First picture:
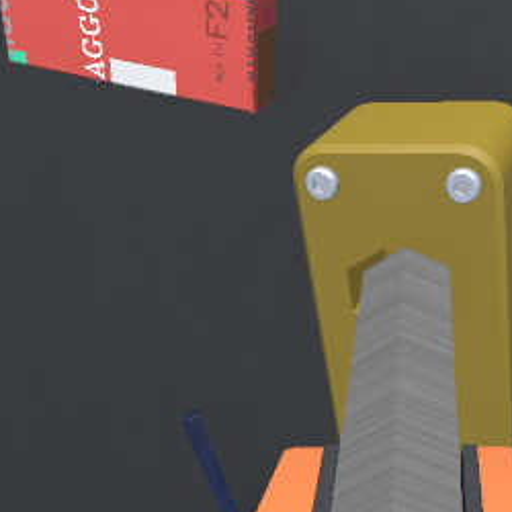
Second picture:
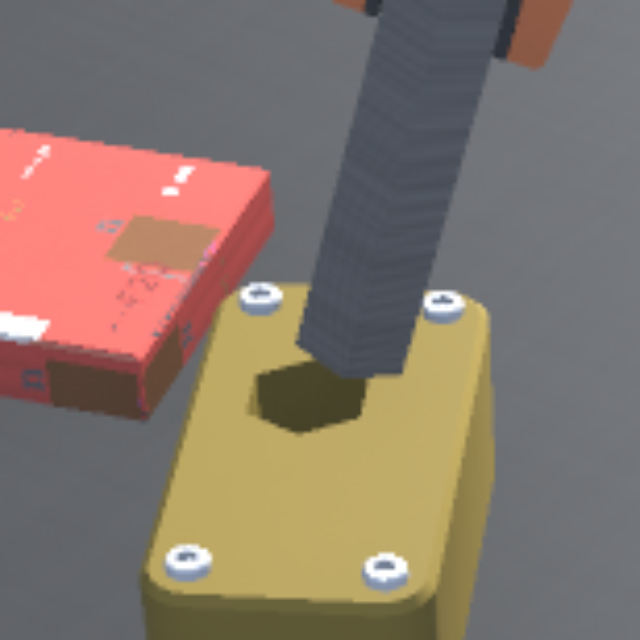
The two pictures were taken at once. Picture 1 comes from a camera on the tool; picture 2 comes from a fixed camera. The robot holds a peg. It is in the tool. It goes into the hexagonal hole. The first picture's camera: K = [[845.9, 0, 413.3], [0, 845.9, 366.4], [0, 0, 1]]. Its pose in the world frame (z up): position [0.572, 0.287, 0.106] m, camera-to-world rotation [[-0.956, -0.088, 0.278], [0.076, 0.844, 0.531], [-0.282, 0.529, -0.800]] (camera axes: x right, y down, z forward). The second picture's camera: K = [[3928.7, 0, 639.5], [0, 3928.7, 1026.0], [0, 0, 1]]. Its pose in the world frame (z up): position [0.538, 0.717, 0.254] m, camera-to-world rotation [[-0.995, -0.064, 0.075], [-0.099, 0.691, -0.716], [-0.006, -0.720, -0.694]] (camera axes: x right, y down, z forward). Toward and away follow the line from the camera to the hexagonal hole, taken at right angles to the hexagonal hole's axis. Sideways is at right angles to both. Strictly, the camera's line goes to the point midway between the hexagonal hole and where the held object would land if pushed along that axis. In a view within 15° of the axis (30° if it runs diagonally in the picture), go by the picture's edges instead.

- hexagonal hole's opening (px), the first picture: x=388, y=292
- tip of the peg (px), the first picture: x=408, y=291
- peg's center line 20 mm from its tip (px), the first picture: x=405, y=361
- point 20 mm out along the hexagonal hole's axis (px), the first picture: x=344, y=358
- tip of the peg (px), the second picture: x=353, y=342
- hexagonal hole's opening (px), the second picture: x=307, y=396
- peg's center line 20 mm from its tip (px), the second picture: x=392, y=198
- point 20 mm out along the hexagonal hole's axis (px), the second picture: x=295, y=246
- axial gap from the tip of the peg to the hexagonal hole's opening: 5.4 mm
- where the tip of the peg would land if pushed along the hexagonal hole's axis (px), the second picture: x=356, y=381
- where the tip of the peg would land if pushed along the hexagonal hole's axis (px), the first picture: x=418, y=275

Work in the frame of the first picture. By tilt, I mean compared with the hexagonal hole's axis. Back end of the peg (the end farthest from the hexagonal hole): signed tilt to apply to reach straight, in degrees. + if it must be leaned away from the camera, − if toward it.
9°

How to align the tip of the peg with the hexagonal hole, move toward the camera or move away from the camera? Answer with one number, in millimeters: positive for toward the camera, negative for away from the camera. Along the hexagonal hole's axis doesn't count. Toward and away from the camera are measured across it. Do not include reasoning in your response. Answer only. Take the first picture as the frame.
-5.6

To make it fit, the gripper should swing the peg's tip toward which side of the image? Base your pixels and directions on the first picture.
Right

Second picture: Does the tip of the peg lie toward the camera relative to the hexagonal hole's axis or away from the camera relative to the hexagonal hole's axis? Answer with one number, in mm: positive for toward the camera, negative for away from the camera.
-2.3

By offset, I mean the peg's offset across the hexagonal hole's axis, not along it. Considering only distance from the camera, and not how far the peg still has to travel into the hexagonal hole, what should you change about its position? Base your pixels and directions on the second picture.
Move it closer to the camera

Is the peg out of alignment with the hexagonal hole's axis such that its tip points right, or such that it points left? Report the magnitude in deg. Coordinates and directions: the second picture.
15° left

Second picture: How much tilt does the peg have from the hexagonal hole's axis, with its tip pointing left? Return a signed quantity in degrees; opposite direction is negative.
15
